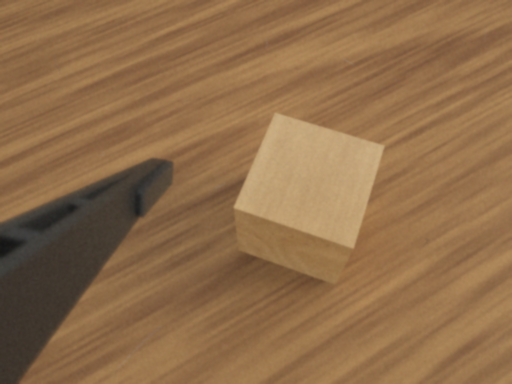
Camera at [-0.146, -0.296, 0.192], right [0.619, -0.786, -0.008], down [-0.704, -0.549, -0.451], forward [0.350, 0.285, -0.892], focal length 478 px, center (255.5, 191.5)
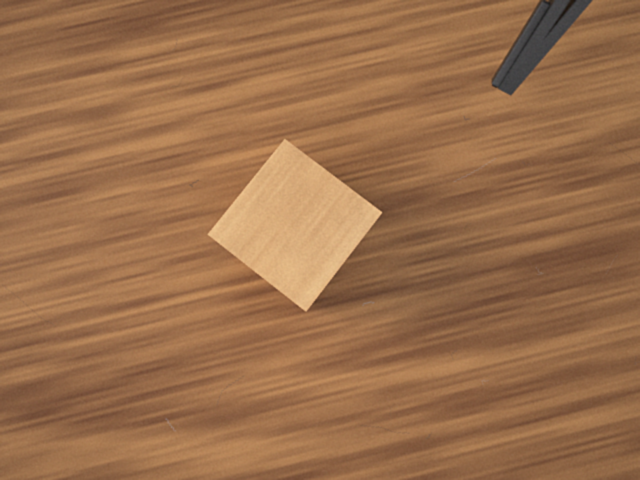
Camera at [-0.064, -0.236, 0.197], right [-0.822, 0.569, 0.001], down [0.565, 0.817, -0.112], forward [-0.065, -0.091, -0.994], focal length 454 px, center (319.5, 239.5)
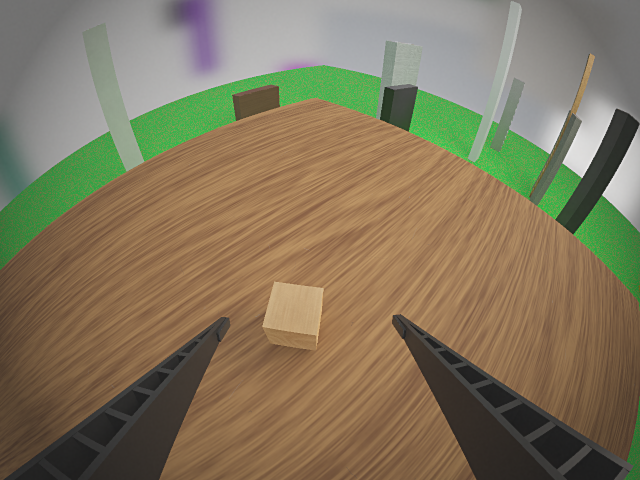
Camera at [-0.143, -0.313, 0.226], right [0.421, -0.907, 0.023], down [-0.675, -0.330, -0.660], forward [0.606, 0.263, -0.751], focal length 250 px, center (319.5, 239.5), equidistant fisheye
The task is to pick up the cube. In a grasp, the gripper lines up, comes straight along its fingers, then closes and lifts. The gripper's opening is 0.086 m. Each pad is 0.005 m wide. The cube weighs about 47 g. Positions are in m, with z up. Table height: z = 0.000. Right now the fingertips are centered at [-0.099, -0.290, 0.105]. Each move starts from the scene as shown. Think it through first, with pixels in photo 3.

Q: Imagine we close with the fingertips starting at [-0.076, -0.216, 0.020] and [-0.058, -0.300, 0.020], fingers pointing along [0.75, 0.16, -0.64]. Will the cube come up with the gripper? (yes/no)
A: Open fingertips: [250, 303] and [342, 324]
Their height above the table: 0.020 m
Way in: clear.
The fingers overlap it by 0.035 m from their tips.
Width at the pads: 0.043 m
Once gripped, the pads press on it about 5° from head-on.
Weight: about 47 g
Center of mass: [295, 317]
The pads can hold that.
Answer: yes

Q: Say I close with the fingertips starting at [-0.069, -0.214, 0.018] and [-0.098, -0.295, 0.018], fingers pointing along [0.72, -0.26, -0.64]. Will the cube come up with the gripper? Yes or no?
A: Open fingertips: [253, 297] and [318, 363]
Their height above the table: 0.018 m
Way in: clear.
The fingers overlap it by 0.021 m from their tips.
They meet a corner or a slope.
That's too steep for friction to hold.
Answer: No

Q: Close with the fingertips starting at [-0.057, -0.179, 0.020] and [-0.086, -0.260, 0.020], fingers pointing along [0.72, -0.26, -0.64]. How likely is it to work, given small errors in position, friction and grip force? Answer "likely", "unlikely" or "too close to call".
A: Open fingertips: [231, 273] and [287, 333]
Their height above the table: 0.020 m
Way in: a finger hits the cube at [280, 335].
Answer: unlikely

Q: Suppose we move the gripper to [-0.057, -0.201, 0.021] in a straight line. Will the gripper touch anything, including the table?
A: Path of the gripper's tip: [311, 323] to [248, 280]
Height above the table: 0.105 m to 0.021 m
After 0.094 m, a finger hits the cube at [311, 290].
Answer: Yes.

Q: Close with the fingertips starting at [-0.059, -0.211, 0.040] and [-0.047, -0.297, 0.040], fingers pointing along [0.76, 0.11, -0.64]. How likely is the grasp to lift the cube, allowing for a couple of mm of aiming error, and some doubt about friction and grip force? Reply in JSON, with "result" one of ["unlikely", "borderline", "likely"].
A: Open fingertips: [252, 275] and [346, 302]
Their height above the table: 0.040 m
Way in: clear.
The fingers overlap it by 0.007 m from their tips.
Width at the pads: 0.043 m
Once gripped, the pads press on it about 10° from head-on.
Weight: about 47 g
Center of mass: [295, 317]
The pads can hold that.
Answer: {"result": "likely"}

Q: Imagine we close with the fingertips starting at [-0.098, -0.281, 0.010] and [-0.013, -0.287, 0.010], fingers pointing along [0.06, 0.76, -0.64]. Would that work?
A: Open fingertips: [302, 358] and [346, 285]
Their height above the table: 0.010 m
Way in: clear.
The fingers overlap it by 0.008 m from their tips.
They meet a corner or a slope.
That's too steep for friction to hold.
Answer: No.
